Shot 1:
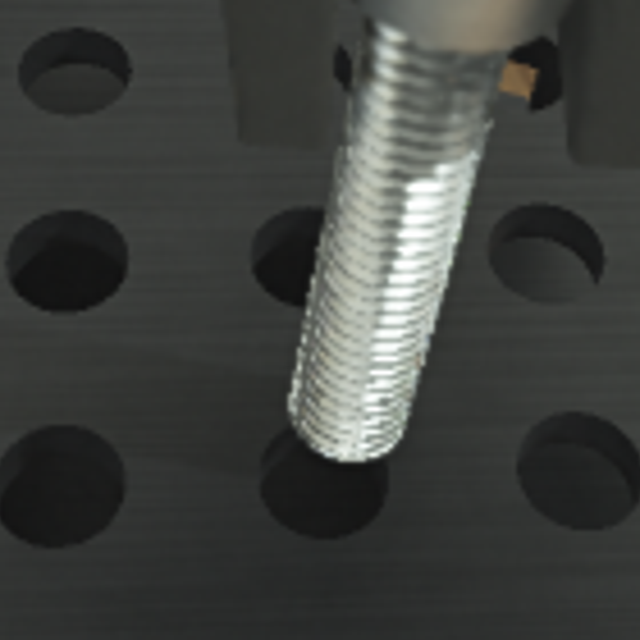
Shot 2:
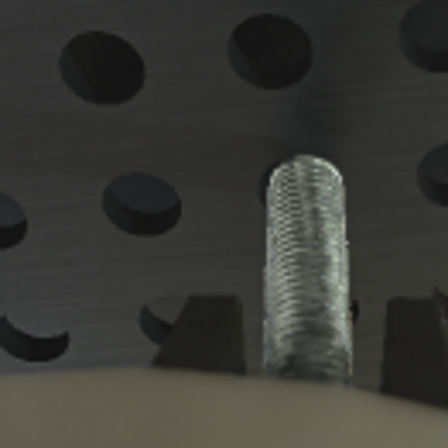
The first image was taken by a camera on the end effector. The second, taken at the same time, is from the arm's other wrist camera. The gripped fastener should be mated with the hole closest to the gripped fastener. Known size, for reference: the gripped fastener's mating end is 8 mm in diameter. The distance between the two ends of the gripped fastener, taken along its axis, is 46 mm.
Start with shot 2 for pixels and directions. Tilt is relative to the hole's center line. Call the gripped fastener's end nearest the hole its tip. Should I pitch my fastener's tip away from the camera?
No.
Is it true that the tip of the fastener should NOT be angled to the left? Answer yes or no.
yes
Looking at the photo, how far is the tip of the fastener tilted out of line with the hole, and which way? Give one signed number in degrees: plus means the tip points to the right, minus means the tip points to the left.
-3°
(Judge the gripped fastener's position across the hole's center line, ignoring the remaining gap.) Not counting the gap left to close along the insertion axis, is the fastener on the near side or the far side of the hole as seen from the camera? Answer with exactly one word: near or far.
near
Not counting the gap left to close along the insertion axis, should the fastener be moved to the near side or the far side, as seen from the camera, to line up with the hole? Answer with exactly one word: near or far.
far
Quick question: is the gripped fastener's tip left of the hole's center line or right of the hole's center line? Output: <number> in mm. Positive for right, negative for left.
+0.8
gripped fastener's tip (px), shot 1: [347, 412]
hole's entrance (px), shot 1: [323, 477]
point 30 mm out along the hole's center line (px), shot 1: [359, 218]
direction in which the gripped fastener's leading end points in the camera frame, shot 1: [-0.14, 0.71, 0.69]
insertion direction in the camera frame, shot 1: [-0.08, 0.66, 0.75]
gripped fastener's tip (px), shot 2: [306, 186]
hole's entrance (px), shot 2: [297, 190]
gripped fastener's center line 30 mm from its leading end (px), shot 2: [307, 365]
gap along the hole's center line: 3.4 mm
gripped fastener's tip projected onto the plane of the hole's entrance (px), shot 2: [307, 167]
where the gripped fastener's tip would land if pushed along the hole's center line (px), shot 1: [343, 437]
